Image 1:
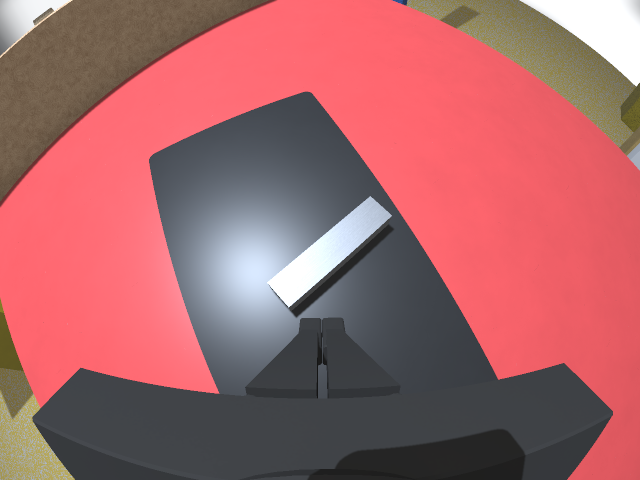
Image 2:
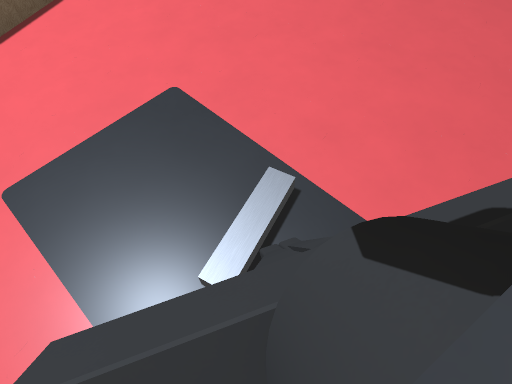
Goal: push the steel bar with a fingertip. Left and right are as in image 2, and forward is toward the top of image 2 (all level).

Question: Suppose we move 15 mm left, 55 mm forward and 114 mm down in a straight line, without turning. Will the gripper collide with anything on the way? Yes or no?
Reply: No
